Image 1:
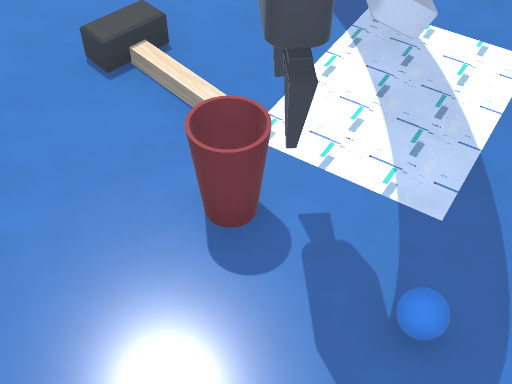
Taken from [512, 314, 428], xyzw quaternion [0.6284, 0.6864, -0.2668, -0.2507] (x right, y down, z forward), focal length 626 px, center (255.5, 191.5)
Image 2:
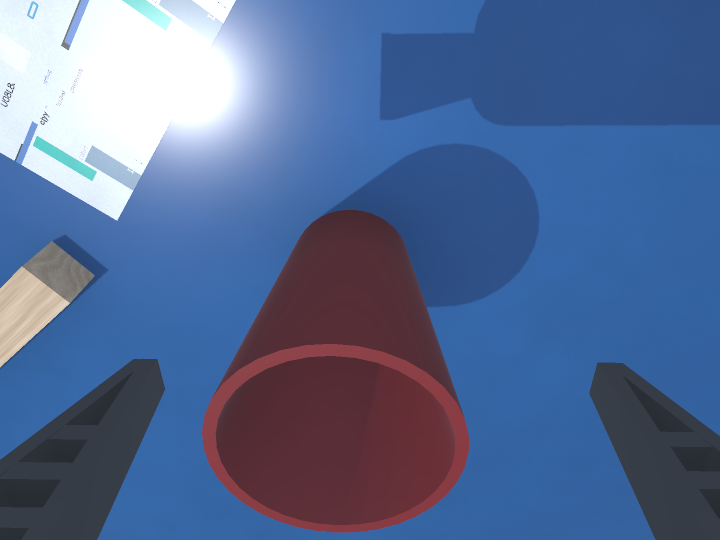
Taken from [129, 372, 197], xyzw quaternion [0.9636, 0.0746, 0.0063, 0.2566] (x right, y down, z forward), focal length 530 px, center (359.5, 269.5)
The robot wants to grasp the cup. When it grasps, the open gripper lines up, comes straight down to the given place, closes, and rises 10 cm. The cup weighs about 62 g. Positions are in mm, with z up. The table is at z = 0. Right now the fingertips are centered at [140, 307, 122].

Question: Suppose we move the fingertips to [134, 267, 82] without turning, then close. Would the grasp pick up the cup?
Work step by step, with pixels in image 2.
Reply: Open fingertips: [196, 384] and [474, 387]
Their height above the table: 82 mm
Way in: clear.
The fingers overlap it by 19 mm from their tips.
Width at the pads: 68 mm
Once gripped, the pads press on it about 5° from head-on.
Weight: about 62 g
Center of mass: [345, 330], 5 mm horizontally from the middle of where it's gripped
The pads can hold that.
Answer: Yes

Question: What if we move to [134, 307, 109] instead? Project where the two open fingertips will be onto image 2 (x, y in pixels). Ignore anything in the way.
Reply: [156, 330] and [546, 333]

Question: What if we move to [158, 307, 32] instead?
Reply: [309, 203] and [550, 203]

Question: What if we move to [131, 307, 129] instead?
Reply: [93, 396] and [557, 400]
